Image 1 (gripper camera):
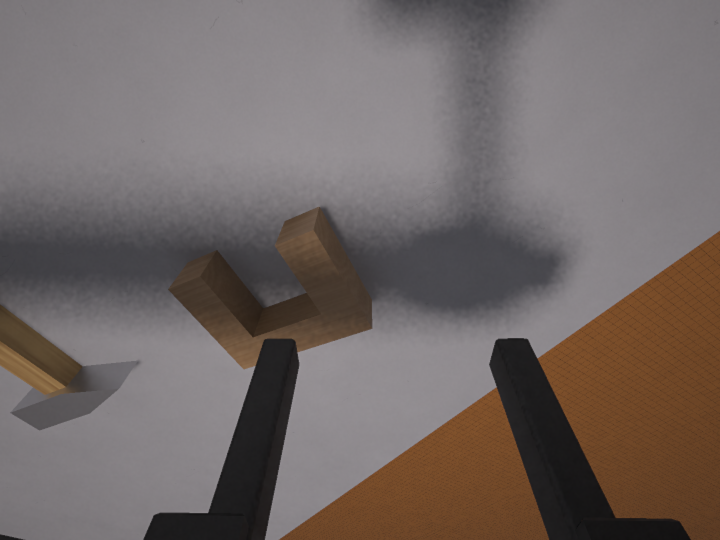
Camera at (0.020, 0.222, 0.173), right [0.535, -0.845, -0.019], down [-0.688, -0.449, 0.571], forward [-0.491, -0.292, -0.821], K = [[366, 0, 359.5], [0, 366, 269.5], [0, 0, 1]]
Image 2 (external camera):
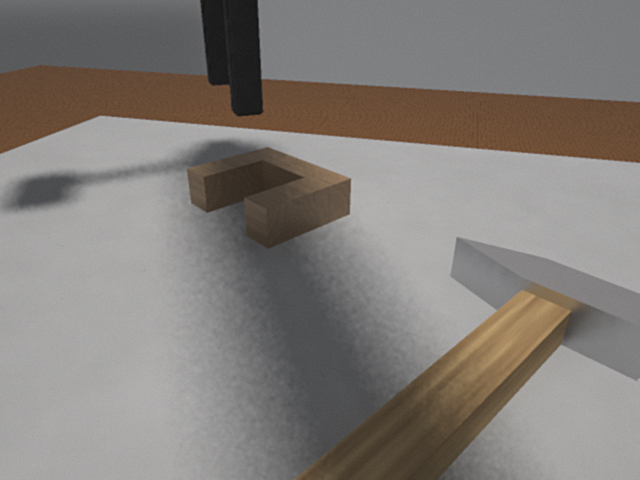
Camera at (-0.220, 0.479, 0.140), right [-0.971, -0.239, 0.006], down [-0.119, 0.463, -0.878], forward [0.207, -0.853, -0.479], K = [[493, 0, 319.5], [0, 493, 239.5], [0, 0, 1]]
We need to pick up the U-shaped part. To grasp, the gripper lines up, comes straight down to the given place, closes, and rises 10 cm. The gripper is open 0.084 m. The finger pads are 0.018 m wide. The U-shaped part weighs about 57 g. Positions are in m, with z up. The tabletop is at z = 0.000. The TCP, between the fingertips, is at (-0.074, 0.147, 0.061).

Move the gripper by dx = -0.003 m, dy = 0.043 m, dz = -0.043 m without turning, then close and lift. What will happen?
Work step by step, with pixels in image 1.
Open fingertips: (234, 257) and (400, 256)
Their height above the table: 0.018 m
Way in: clear.
The fingers overlap it by 0.007 m from their tips.
Width at the pads: 0.027 m
Once gripped, the pads press on it head-on.
Weight: about 57 g
Center of mass: (283, 302), 0.040 m horizontally from the middle of where it's gripped
The pads can hold that.
Answer: It's held firmly, and lifts cleanly.

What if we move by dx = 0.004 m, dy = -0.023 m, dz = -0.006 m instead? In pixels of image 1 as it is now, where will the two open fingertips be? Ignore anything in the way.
(348, 354) and (531, 354)
